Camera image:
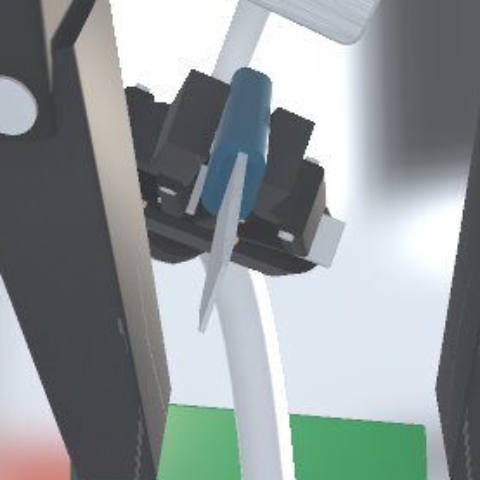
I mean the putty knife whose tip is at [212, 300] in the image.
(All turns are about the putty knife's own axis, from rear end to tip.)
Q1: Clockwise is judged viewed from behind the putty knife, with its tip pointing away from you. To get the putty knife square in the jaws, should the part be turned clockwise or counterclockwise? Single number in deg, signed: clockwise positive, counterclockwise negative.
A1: -3.0
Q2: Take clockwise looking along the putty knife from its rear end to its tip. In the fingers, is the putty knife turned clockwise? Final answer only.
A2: yes
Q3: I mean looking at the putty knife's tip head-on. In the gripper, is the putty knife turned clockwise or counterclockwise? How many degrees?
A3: counterclockwise, 3.0°
